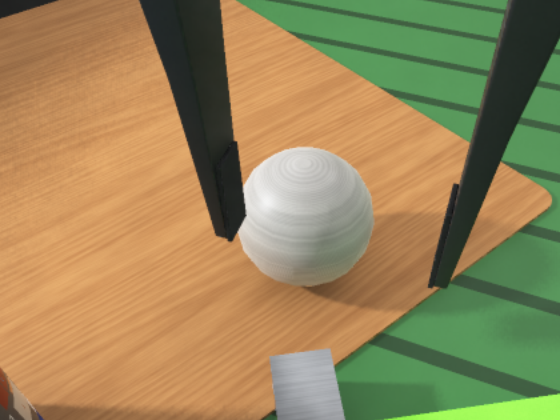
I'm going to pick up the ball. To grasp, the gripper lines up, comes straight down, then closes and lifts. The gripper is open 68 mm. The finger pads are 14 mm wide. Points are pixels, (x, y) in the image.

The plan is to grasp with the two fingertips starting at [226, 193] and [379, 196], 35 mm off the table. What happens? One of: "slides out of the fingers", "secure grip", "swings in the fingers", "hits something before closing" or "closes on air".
secure grip
